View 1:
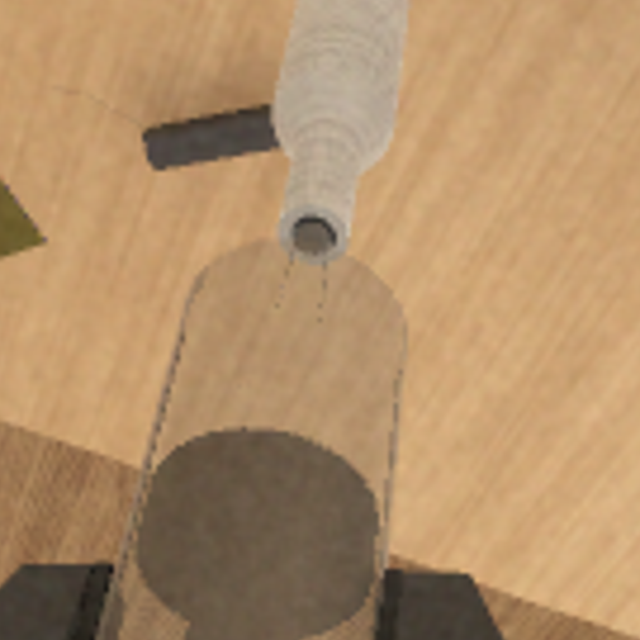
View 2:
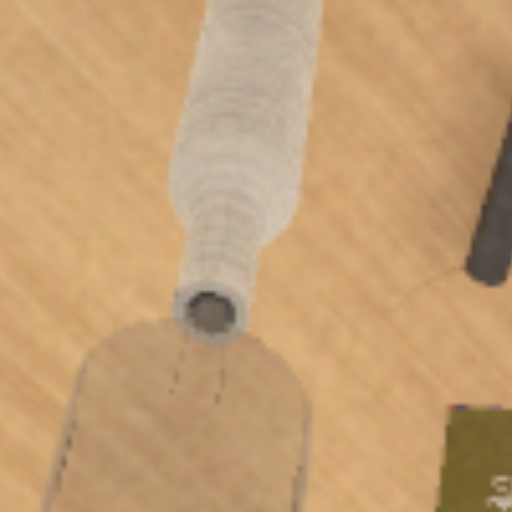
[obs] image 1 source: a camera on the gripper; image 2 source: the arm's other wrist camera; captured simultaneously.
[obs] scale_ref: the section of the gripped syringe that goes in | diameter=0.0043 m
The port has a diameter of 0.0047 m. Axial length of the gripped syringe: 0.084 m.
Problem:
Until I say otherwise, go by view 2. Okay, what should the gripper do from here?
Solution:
It's lined up and straight, so push it straight in.
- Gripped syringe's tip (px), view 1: (313, 236)
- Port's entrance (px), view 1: (313, 235)
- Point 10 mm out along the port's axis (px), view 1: (302, 297)
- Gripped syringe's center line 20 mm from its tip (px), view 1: (290, 365)
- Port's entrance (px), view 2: (210, 313)
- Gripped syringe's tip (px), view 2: (210, 314)
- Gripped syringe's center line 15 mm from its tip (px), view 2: (192, 416)
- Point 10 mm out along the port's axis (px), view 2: (199, 379)
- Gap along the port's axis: 0.2 mm
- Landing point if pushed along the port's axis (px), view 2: (210, 313)
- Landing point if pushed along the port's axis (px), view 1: (313, 235)
